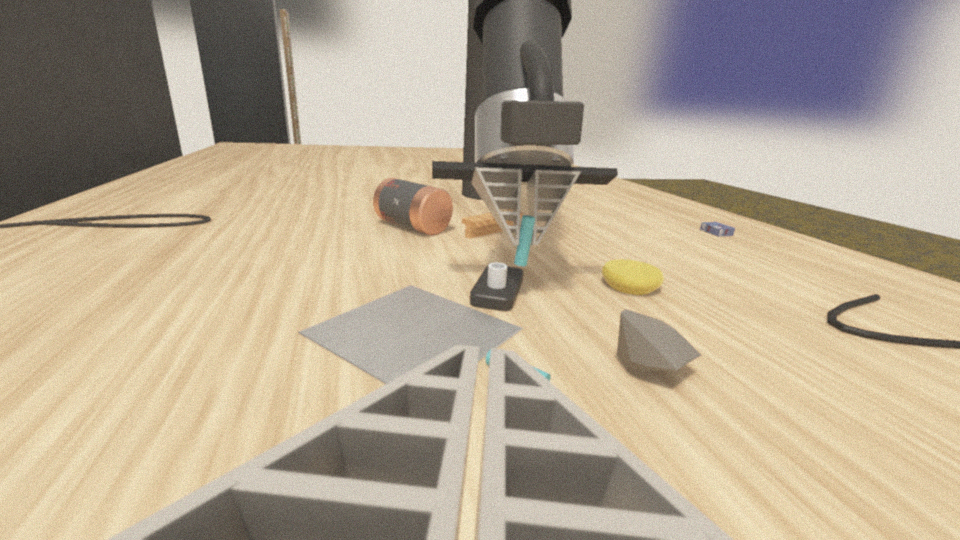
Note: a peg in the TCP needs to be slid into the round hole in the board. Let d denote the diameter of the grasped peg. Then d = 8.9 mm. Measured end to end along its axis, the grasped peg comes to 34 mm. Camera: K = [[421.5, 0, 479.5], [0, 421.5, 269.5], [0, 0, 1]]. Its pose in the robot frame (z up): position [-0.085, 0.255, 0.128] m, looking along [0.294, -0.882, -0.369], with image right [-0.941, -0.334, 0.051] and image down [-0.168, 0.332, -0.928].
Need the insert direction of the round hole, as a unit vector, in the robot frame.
[0.00, 0.00, -1.00]
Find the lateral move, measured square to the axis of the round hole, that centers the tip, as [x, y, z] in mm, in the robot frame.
[14.5, 5.3, 0.0]
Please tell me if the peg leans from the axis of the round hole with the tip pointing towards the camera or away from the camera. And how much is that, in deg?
towards, 4°
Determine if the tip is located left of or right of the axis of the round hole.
right
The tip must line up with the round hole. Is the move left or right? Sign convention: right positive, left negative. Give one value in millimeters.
-15.4
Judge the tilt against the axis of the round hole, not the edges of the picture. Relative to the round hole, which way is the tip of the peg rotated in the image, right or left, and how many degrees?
Left, 5 degrees
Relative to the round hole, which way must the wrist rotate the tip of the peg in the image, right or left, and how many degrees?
Right, 5 degrees
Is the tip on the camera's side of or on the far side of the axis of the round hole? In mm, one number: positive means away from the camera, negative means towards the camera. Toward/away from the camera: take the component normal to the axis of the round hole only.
1.6
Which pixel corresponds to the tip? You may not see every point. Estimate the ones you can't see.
[520, 264]
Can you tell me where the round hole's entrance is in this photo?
[497, 265]
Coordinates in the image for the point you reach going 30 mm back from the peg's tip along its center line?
[527, 221]
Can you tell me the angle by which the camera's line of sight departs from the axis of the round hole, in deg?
69°
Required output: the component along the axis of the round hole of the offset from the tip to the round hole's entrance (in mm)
2.1 mm
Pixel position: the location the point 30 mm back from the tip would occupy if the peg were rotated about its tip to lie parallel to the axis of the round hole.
[524, 222]
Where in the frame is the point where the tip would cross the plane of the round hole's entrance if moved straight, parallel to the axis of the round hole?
[520, 266]
